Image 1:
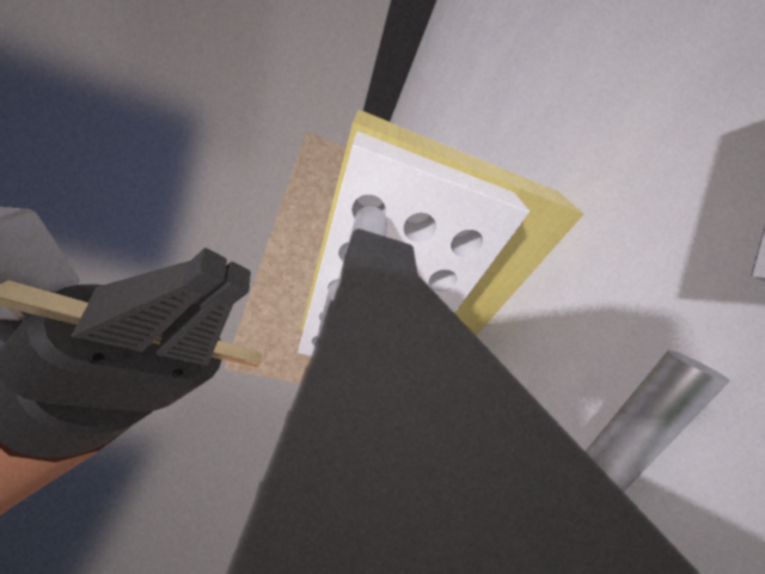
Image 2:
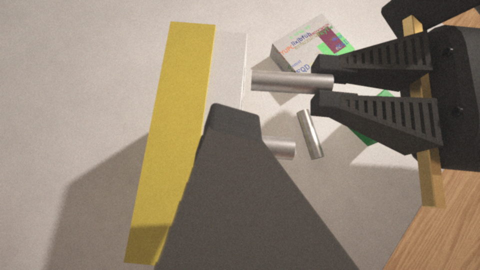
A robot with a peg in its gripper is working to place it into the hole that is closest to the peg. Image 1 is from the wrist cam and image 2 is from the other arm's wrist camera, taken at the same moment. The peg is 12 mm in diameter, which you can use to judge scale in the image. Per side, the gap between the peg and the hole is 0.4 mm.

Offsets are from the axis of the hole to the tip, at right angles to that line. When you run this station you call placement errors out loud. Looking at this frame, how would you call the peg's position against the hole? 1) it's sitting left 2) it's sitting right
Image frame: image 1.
2
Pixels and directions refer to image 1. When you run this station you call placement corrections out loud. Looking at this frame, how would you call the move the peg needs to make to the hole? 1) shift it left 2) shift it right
1
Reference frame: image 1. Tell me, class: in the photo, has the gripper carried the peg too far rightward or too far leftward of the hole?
It has carried it too far rightward.
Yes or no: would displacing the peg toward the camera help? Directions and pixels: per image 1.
Yes
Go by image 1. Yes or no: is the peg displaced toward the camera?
No
